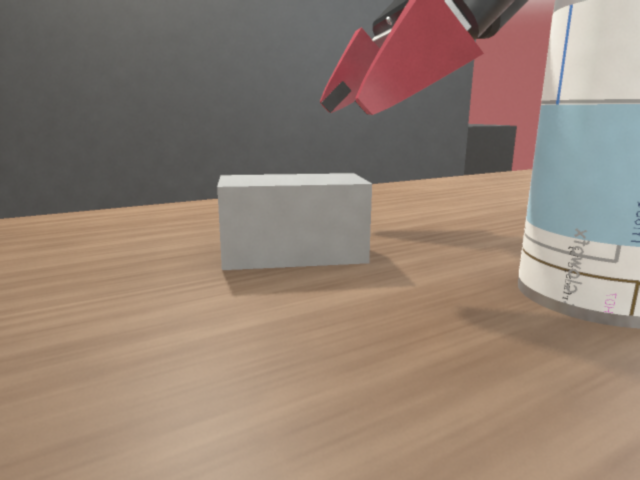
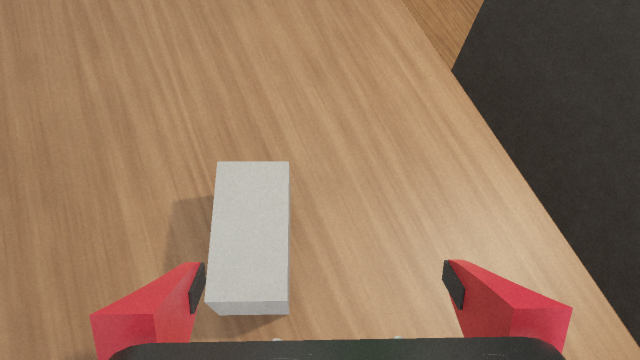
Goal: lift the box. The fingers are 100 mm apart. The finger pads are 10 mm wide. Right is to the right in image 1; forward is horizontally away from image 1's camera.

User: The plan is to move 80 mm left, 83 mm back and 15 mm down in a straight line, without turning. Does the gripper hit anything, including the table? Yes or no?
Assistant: No
